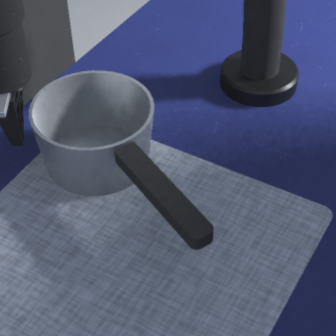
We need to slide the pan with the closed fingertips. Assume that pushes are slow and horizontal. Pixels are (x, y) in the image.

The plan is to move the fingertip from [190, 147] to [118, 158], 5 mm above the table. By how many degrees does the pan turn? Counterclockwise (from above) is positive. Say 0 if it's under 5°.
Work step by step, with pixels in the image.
In the image, it goes mostly left.
The center of mass is at [99, 144]. Projected to the push's height, it's at [101, 160].
The push's line passes through the center of mass.
Pushing left, through the center of mass, slides it with almost no turn.
Answer: 0
